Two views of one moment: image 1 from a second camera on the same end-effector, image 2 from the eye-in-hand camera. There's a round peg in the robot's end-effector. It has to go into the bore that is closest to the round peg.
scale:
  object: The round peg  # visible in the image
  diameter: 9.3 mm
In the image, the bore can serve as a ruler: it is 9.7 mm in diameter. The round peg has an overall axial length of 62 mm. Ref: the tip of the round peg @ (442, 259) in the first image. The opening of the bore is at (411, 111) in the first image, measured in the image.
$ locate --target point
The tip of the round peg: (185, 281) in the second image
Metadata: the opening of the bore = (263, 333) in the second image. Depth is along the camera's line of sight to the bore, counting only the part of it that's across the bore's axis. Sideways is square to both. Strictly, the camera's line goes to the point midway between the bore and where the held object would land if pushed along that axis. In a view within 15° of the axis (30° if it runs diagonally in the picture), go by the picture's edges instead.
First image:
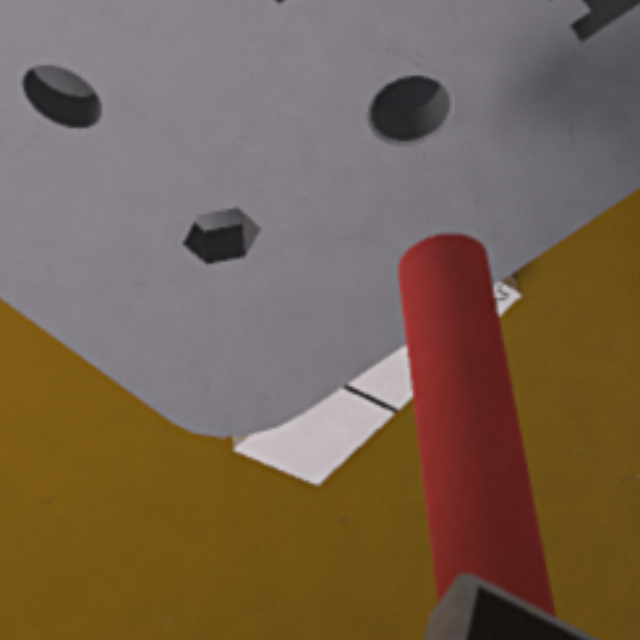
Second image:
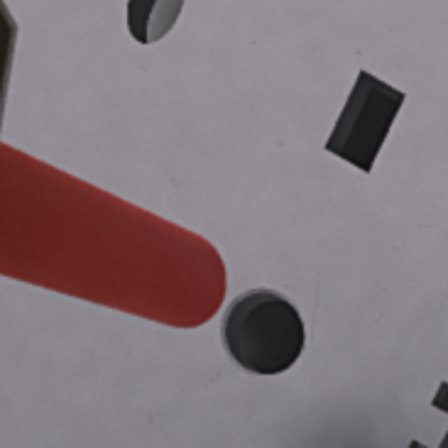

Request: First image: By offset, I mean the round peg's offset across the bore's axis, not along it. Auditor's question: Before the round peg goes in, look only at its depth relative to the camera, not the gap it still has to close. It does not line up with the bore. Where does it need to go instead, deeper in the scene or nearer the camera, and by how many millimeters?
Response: Deeper in the scene, 1.0 mm
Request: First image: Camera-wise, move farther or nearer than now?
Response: Farther
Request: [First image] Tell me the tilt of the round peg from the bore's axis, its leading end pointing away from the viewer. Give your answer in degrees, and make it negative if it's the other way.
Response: -5
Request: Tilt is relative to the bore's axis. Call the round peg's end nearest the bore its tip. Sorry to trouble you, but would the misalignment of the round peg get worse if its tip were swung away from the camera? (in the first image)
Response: No
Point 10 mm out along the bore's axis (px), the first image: (425, 160)
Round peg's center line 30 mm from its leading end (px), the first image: (482, 515)
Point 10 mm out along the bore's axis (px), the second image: (239, 322)
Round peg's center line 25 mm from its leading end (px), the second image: (43, 226)
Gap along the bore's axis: 27.9 mm
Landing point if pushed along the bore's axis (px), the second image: (263, 319)
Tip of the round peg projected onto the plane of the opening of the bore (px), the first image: (399, 107)
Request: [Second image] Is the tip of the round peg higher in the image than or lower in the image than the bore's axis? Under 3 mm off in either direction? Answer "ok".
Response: ok
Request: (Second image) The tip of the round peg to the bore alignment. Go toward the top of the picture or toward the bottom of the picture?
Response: Down
